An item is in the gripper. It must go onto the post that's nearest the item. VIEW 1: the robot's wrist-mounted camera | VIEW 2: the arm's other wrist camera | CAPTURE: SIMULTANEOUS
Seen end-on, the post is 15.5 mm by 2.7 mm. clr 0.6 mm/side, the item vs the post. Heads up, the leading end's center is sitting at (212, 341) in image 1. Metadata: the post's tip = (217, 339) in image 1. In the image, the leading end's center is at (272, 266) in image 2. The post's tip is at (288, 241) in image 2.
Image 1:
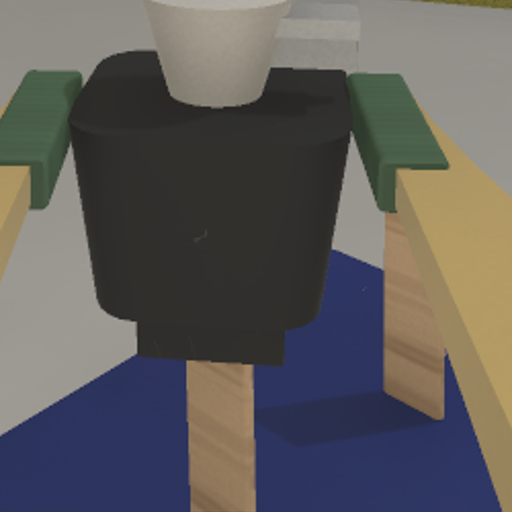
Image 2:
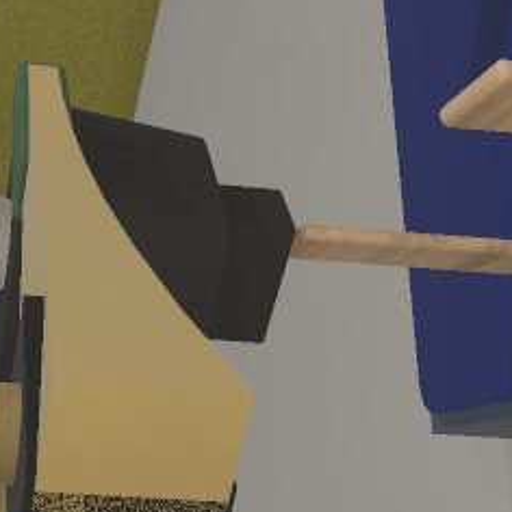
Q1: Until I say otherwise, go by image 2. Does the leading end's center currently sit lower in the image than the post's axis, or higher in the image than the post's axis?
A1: lower
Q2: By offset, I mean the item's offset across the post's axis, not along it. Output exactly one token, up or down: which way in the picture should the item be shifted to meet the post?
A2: up
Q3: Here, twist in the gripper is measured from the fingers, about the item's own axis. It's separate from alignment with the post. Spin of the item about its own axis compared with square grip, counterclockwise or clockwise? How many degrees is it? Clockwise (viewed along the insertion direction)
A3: 5 degrees clockwise
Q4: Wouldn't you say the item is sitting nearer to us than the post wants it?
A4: Yes
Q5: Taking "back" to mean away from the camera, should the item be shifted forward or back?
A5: back
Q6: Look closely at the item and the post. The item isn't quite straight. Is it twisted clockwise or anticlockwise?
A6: anticlockwise
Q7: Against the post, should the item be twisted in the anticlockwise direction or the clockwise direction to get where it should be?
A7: clockwise
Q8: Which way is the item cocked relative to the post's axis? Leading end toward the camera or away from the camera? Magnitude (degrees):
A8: 3 degrees away
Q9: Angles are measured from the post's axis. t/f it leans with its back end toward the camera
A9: true
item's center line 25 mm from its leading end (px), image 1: (214, 201)
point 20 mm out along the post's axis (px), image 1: (214, 231)
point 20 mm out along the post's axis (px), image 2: (173, 232)
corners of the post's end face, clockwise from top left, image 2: (277, 246), (300, 227), (300, 235), (277, 254)
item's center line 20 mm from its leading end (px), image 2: (152, 256)
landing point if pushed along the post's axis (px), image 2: (297, 268)
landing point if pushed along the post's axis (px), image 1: (213, 364)
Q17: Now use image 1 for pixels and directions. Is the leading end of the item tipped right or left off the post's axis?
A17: left
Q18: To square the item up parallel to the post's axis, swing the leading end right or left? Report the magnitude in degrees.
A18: 2 degrees right
